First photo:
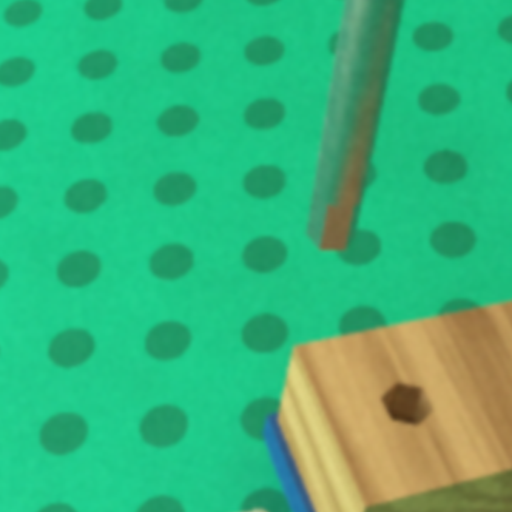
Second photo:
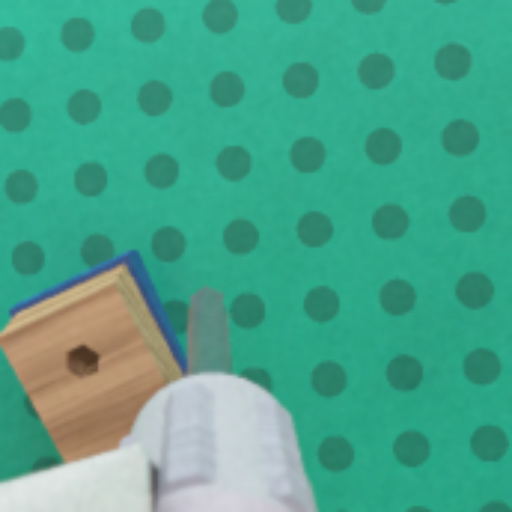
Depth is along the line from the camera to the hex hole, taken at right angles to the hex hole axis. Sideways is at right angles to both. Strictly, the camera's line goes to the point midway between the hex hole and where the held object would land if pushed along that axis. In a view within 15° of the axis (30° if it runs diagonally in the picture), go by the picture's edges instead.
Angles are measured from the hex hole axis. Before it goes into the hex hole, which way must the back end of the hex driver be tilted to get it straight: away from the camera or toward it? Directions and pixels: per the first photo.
The back end must be tilted 3° toward the camera.

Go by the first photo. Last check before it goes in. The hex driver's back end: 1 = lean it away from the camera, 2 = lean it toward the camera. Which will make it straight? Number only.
2

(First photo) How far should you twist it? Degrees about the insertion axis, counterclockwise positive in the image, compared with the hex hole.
-13

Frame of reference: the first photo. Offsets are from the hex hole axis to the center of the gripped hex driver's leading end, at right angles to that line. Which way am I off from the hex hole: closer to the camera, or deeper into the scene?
Deeper into the scene.

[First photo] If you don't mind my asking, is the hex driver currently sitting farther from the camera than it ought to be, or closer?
farther

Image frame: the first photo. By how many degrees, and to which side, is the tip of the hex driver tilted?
2° to the right

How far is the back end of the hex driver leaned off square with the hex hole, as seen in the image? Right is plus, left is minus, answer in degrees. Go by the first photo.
-2°

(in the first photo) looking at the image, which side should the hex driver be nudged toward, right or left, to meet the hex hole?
right

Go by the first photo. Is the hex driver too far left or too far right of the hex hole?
left
